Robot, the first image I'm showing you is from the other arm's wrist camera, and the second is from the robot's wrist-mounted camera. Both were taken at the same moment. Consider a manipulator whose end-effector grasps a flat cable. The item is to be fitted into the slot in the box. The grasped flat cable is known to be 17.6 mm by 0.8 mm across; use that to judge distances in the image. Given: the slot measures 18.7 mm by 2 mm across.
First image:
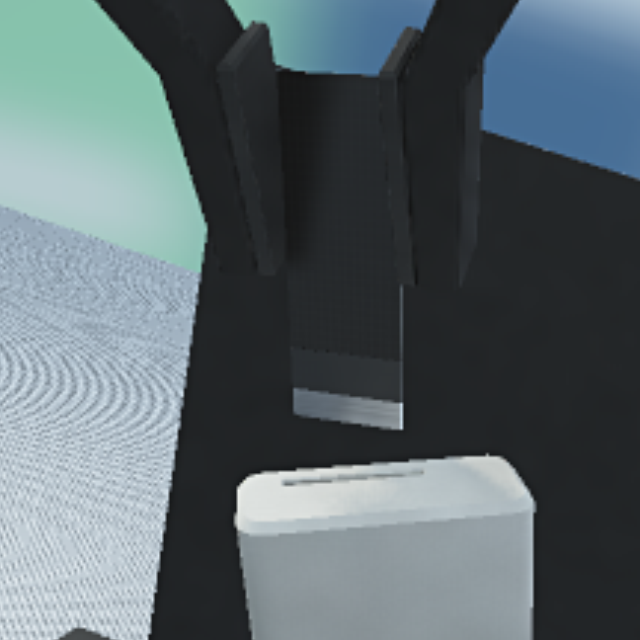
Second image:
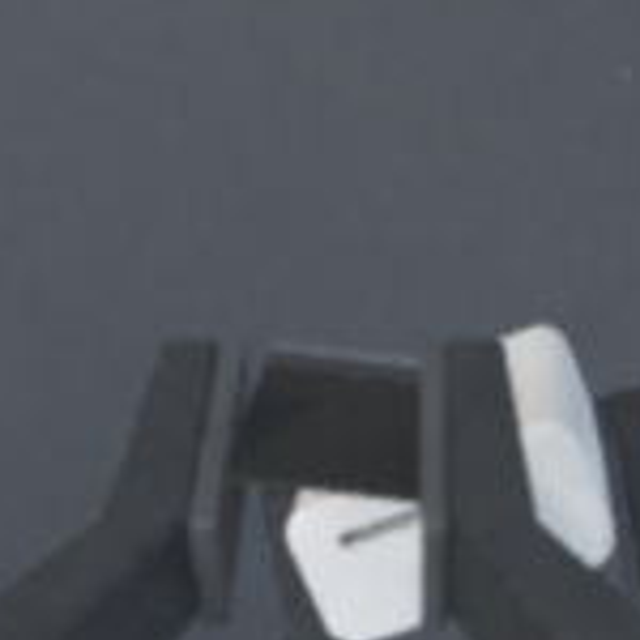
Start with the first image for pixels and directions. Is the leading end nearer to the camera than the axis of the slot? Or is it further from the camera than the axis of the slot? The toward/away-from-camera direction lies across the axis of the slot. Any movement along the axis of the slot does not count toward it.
further
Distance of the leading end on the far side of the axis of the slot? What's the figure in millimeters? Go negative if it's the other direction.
22.1
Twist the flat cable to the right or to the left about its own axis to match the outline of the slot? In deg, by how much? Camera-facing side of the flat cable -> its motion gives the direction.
right, 29.4°
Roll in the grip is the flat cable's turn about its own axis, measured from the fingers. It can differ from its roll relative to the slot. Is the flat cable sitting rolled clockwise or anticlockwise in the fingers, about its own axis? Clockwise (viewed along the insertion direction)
clockwise
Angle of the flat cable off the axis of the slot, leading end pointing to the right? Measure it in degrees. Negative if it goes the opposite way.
-3.0
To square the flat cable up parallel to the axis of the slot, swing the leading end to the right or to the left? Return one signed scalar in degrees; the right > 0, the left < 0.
3.0
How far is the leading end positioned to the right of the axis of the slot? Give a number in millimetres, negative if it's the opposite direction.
-0.1
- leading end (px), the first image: (348, 421)
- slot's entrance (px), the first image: (353, 476)
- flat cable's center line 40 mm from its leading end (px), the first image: (340, 118)
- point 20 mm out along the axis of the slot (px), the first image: (340, 321)
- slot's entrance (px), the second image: (410, 518)
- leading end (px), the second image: (347, 353)
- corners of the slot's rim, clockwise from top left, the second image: (336, 536), (479, 485), (485, 500), (342, 550)
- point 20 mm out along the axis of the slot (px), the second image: (398, 588)
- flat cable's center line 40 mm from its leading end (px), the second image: (325, 470)
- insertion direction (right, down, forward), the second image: [0.06, -0.32, 0.94]
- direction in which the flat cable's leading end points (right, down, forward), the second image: [0.00, -0.32, 0.95]
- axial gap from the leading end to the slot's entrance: 0.6 mm
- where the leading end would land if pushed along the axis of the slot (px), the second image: (348, 351)
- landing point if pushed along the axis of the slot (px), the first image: (348, 425)
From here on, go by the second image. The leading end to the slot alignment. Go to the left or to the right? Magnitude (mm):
right, 12.0 mm
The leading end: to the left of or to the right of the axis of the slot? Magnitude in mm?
left, 12.0 mm
